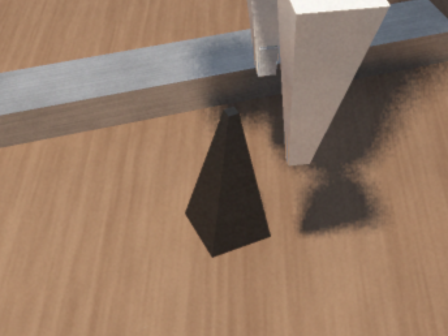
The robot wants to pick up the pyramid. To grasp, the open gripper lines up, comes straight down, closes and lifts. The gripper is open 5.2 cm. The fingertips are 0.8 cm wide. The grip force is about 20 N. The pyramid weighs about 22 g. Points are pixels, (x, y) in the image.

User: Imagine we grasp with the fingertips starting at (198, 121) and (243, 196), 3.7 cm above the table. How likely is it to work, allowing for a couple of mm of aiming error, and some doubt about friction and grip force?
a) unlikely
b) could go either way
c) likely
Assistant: c
